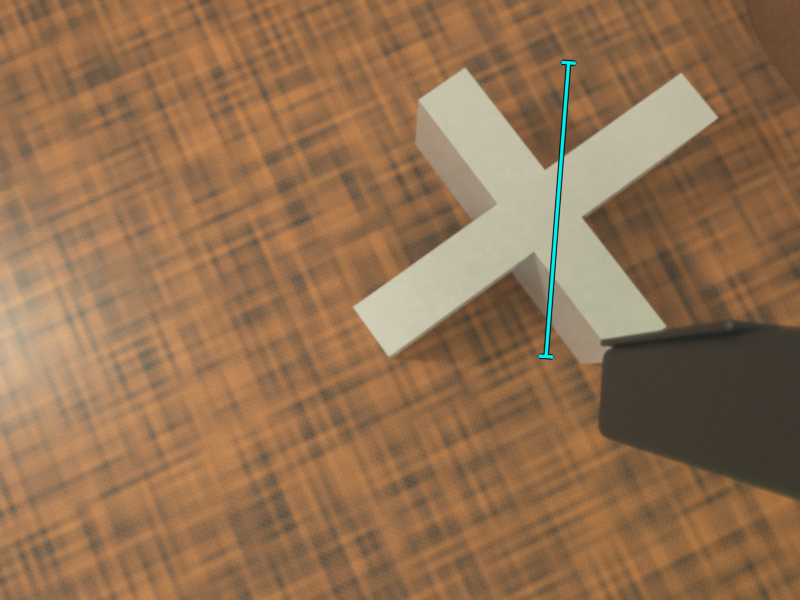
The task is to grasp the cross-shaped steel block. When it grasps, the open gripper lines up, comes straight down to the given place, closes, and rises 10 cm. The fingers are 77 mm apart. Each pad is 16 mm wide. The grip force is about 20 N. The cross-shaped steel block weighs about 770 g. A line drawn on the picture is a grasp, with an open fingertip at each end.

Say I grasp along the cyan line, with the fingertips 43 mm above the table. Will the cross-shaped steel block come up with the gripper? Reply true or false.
false
